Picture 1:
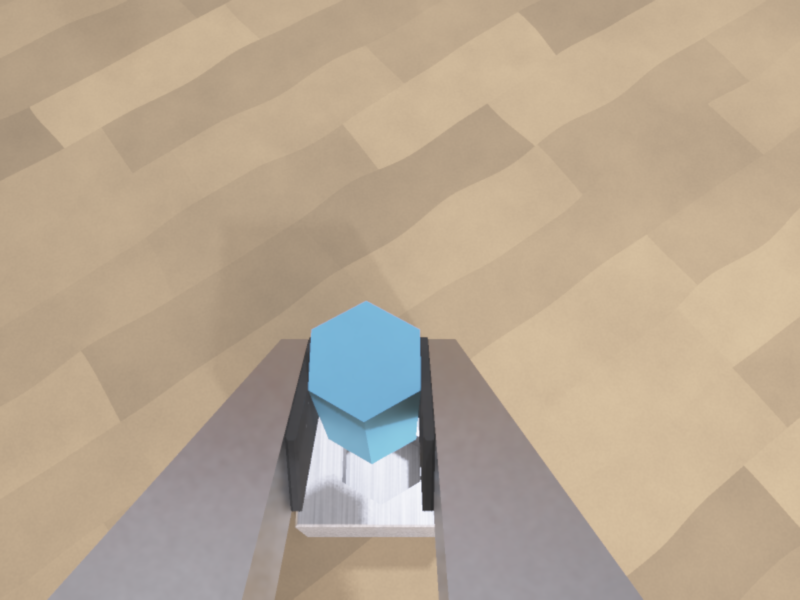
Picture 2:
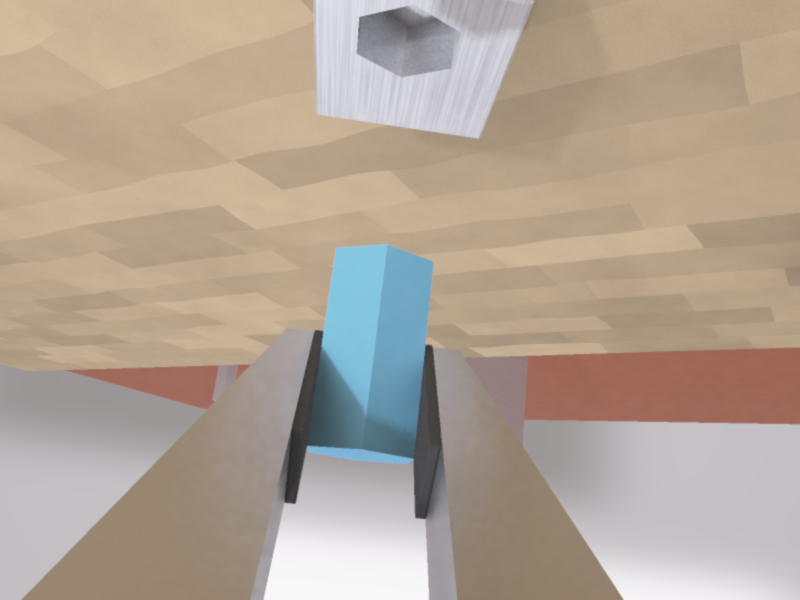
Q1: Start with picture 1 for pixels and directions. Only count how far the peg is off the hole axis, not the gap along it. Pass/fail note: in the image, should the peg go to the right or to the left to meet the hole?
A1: To the right
